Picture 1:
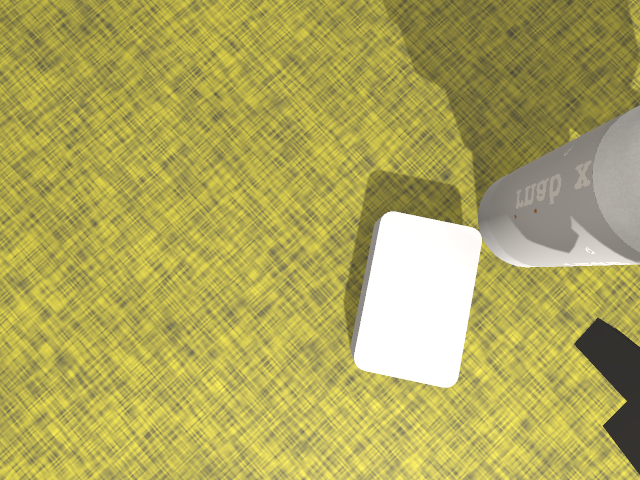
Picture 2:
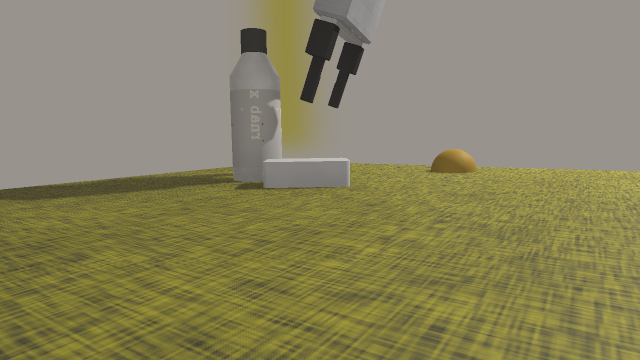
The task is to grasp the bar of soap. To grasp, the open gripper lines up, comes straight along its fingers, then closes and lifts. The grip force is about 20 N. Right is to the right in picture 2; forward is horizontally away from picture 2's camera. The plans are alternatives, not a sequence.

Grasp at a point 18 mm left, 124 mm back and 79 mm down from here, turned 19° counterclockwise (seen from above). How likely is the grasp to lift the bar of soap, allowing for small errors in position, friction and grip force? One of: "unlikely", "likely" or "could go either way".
unlikely

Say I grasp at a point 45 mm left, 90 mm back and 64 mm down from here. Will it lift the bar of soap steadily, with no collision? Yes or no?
Yes

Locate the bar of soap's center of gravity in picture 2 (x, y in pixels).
(306, 171)

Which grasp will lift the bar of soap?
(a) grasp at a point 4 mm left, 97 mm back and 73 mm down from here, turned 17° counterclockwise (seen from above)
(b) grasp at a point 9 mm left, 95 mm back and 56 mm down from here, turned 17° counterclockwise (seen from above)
(a)

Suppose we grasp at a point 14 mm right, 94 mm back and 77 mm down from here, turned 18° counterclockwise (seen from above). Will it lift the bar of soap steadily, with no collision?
Yes.

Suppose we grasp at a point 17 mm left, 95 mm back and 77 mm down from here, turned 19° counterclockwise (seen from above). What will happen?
It's held firmly, and lifts cleanly.

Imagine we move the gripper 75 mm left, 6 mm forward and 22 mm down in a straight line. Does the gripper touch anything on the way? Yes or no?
Yes

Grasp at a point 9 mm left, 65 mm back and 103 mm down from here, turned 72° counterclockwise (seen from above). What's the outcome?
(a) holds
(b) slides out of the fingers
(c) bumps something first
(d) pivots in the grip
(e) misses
c

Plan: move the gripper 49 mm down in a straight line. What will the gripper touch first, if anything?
Nothing
